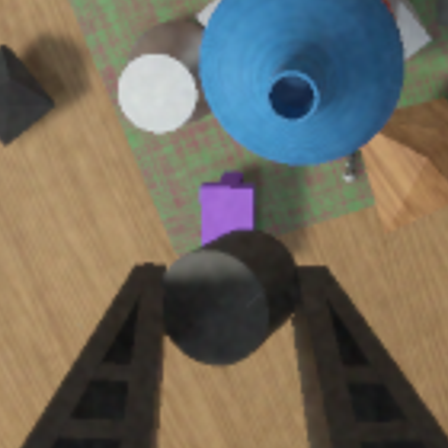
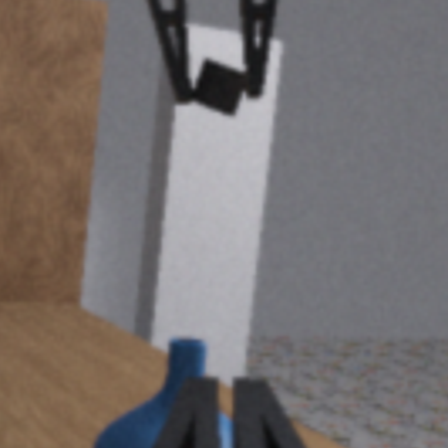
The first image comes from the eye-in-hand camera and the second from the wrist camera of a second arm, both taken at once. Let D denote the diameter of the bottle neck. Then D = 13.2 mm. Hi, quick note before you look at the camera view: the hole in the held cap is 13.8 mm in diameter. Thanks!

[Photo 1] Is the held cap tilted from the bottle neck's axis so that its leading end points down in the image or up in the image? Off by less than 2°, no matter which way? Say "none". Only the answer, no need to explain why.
Down
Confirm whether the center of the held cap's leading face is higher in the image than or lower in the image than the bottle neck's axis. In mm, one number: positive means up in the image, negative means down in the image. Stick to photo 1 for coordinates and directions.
-11.5
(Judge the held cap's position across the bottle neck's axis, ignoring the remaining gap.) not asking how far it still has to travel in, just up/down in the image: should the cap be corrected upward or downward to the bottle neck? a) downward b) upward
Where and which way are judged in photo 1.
b
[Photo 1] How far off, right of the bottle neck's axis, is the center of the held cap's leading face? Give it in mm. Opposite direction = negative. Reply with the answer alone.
-0.5
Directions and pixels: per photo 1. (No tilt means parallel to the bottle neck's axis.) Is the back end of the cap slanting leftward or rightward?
It slants leftward.
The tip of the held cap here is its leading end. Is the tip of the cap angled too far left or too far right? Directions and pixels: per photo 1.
Too far right
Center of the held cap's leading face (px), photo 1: [250, 281]
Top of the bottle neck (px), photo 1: [291, 97]
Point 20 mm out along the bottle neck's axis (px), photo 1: [285, 118]
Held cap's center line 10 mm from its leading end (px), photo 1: [225, 298]
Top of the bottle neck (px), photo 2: [188, 341]
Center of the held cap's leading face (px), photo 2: [211, 108]
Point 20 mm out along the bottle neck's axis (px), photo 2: [194, 283]
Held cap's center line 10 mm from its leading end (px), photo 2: [222, 80]
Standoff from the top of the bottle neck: 78.9 mm
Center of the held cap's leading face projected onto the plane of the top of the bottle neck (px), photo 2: [187, 334]
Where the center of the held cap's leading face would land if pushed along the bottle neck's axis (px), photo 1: [288, 144]
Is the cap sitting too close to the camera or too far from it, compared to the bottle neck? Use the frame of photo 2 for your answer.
Too far
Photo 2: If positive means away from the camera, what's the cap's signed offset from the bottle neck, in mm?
+11.5 mm
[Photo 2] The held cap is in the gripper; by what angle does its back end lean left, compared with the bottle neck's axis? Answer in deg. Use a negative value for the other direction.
-14.9
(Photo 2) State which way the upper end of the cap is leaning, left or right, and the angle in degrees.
Right, 14.9 degrees
